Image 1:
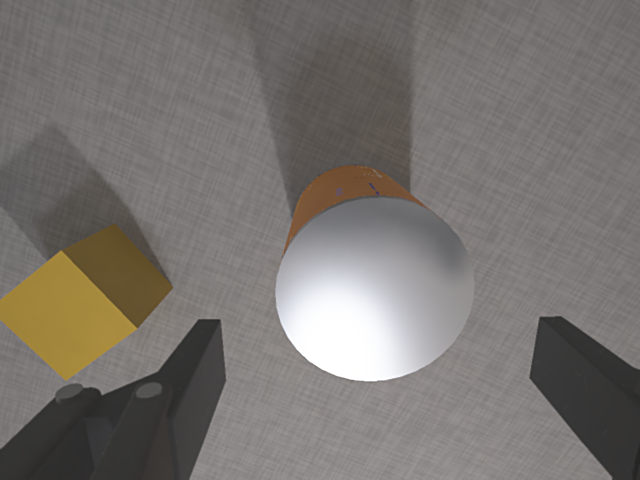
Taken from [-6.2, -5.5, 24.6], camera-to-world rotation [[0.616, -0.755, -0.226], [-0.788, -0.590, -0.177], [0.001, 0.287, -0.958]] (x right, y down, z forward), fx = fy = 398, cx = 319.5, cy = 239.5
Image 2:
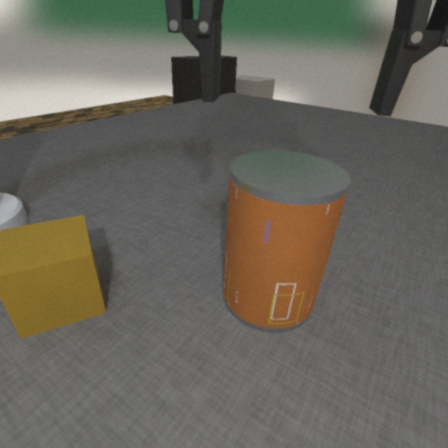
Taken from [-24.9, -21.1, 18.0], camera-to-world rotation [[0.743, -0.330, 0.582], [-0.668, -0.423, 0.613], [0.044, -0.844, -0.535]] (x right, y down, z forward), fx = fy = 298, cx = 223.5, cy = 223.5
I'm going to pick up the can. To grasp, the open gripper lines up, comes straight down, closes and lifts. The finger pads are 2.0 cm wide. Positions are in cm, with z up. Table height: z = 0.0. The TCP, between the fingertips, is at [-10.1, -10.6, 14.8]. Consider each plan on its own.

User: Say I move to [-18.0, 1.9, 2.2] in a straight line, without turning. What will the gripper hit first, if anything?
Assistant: The can

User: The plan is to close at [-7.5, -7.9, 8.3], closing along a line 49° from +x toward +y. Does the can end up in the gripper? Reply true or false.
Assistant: false

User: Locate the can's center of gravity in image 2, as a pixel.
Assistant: [276, 240]

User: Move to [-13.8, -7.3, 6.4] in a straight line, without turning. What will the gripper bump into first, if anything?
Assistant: The can

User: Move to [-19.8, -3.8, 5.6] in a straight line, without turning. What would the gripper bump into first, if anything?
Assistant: The can

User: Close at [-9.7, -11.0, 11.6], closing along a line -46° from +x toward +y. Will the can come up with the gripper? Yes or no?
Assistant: No
